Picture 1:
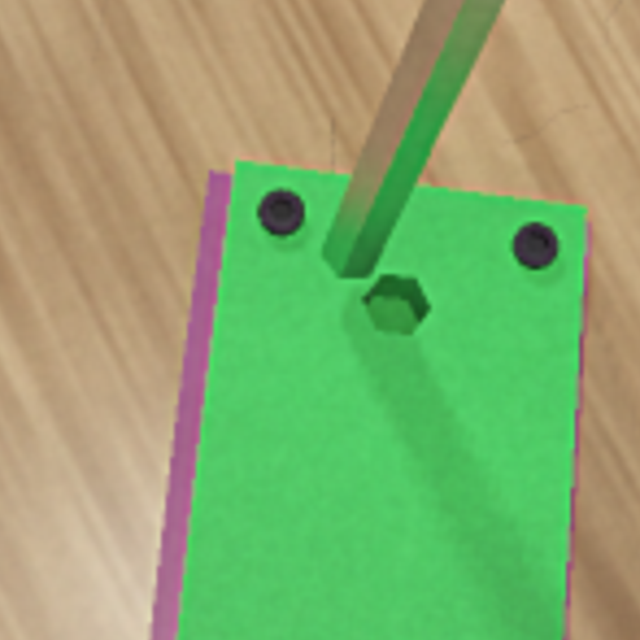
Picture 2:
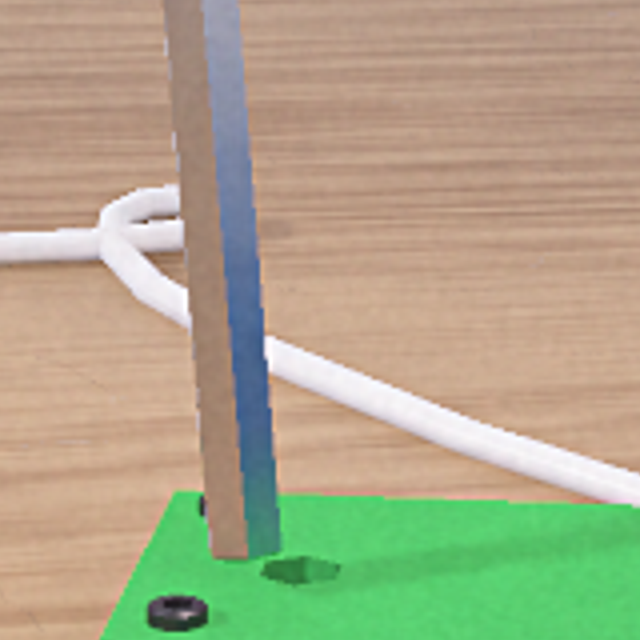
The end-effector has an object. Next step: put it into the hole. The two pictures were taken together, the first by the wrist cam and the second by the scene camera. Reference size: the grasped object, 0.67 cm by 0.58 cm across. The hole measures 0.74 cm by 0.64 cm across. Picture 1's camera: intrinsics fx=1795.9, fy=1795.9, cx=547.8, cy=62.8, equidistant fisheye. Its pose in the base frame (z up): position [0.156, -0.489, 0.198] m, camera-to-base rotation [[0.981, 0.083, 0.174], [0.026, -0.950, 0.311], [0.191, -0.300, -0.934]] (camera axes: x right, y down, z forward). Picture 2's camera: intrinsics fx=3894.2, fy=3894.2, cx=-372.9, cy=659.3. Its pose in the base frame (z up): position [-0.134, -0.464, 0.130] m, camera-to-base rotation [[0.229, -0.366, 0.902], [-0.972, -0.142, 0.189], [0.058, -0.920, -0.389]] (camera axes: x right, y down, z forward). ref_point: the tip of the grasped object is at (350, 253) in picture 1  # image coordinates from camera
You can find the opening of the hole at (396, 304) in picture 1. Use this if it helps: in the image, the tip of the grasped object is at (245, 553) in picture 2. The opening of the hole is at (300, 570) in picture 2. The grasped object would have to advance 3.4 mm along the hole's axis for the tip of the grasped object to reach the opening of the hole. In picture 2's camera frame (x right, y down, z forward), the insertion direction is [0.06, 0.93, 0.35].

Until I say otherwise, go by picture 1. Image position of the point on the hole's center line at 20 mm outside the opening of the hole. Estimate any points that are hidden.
(422, 241)
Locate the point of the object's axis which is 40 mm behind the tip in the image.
(433, 68)
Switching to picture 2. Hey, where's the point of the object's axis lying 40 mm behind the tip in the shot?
(205, 68)
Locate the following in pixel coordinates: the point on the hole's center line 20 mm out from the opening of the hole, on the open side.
(299, 340)
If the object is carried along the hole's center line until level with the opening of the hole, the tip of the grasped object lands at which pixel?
(246, 591)
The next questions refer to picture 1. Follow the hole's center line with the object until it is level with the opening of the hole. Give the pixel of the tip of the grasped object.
(347, 263)
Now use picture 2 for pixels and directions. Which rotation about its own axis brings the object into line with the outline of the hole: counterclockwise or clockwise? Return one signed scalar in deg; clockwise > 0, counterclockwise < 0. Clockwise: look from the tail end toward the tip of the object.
12.3
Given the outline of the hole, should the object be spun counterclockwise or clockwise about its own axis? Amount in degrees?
clockwise, 12.3°
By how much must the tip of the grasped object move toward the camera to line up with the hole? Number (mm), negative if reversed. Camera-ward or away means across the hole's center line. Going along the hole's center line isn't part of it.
-5
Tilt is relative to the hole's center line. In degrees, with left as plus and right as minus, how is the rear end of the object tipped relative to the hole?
+4.1°
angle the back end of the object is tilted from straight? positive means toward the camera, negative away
-4.5°
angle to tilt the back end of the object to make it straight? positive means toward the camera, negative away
+4.5°
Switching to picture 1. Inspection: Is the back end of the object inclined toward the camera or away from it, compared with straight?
The back end is inclined 5.5° away from the camera.
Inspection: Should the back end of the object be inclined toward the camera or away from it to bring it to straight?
The back end should be inclined 5.5° toward the camera.
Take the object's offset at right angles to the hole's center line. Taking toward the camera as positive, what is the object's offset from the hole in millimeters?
-2 mm
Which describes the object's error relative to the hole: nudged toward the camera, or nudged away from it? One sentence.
It's nudged away from the camera.
